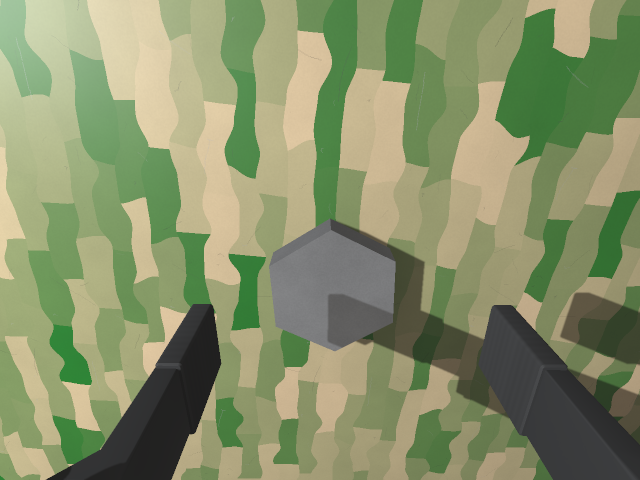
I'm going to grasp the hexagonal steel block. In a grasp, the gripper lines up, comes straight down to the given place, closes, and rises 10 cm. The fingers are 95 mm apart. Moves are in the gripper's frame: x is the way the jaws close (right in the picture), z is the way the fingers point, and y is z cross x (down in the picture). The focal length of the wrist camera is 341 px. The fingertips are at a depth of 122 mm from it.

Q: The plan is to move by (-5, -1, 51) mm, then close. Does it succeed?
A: Yes
